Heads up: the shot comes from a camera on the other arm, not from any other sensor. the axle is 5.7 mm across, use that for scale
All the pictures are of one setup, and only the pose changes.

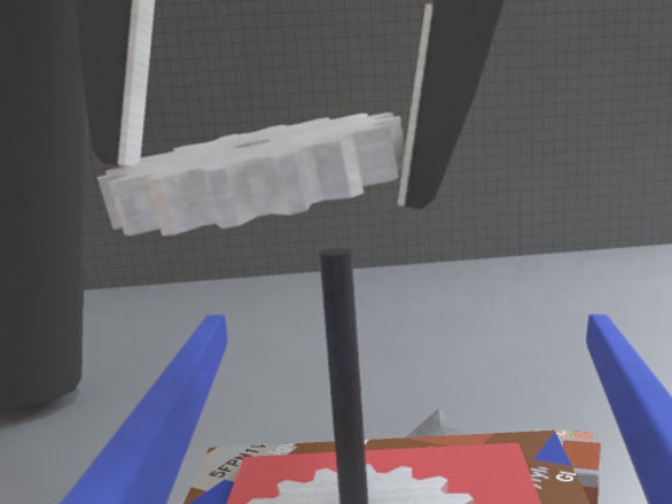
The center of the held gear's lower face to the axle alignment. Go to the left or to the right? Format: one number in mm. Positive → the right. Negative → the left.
11.5
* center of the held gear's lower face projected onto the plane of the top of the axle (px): [269, 256]

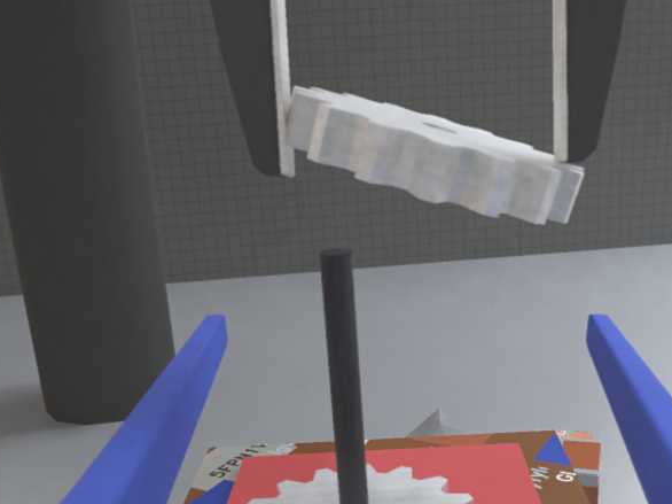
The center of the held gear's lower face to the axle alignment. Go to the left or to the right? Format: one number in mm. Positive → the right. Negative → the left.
-16.4
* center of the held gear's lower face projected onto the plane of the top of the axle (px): [429, 246]
